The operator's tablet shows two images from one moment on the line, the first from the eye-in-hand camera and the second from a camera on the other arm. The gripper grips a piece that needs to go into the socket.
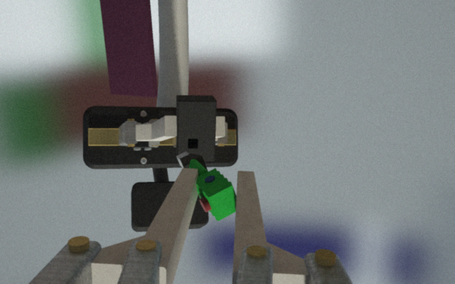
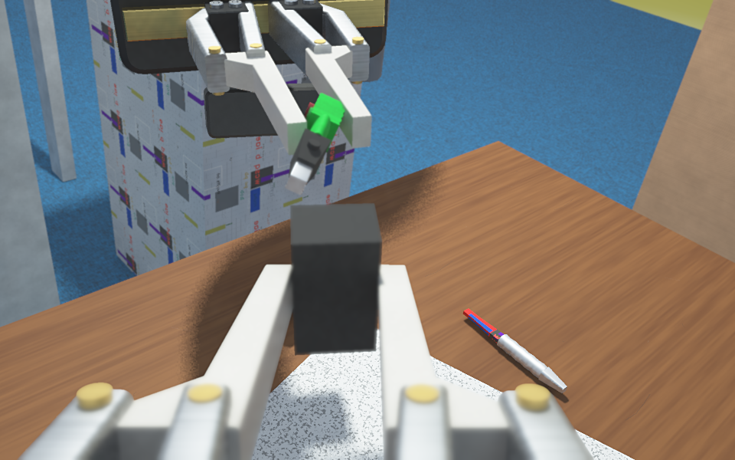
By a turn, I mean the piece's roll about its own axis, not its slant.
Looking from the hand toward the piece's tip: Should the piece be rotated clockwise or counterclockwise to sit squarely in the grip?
Clockwise

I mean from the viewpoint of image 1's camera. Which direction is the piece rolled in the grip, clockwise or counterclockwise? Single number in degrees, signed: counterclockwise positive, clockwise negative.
+22

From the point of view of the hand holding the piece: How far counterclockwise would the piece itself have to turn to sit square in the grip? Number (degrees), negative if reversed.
-22

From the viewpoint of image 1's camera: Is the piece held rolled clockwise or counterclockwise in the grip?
Counterclockwise
